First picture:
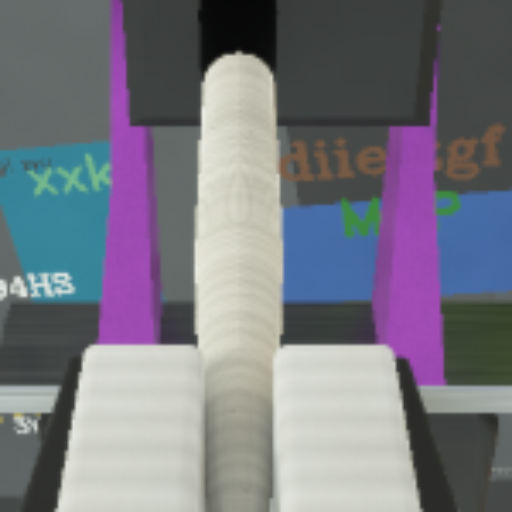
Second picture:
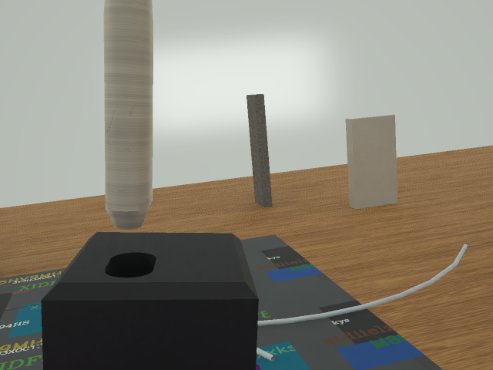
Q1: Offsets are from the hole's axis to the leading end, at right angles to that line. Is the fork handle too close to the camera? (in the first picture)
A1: No.
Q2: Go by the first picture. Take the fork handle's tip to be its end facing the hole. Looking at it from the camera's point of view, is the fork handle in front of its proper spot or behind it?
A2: behind
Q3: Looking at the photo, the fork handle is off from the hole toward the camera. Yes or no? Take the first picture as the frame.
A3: No
